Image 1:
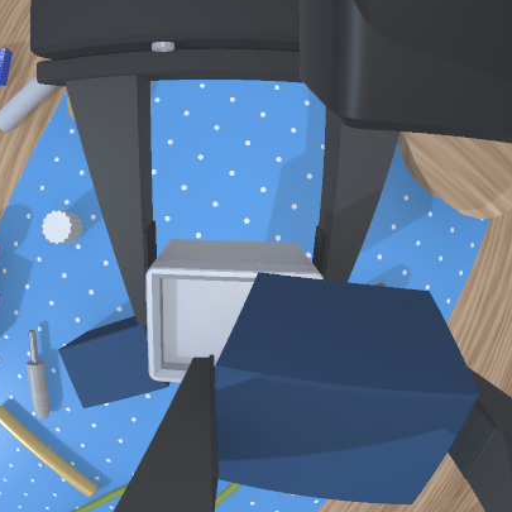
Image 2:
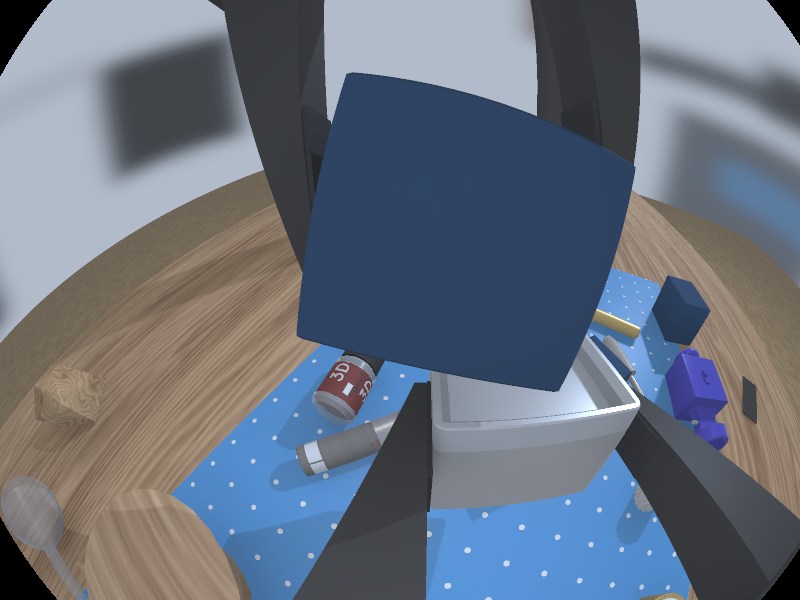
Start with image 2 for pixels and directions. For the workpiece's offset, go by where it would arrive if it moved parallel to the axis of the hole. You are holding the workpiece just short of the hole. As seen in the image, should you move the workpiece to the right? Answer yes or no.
Yes
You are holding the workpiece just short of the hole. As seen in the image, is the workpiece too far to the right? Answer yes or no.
No
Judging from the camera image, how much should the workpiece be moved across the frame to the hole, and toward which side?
21 mm toward the right
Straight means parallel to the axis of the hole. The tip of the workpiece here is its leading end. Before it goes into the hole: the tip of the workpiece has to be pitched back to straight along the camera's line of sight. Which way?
Away from the lens
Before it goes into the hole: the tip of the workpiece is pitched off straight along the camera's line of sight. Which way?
Toward the lens
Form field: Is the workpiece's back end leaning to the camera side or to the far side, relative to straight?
The back end leans 10° to the far side.
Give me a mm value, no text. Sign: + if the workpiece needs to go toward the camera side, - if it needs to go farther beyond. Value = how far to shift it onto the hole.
-14
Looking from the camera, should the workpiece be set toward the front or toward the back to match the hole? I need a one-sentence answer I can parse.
It should be set toward the back.
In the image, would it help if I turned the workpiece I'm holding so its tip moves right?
Yes
